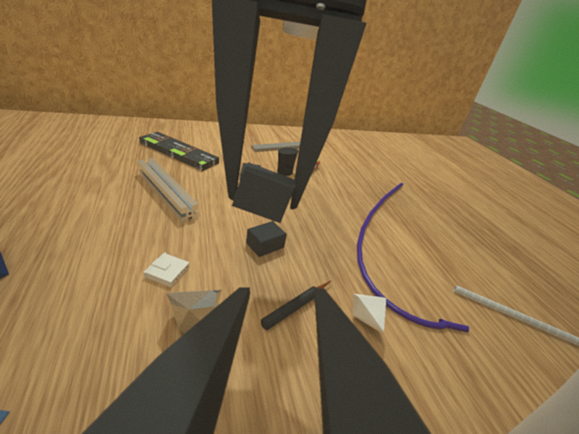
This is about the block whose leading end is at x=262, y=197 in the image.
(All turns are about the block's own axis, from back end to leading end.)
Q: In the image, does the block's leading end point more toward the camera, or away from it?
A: toward
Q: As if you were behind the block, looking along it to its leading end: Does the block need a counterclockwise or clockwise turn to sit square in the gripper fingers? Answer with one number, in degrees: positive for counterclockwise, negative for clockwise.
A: -12
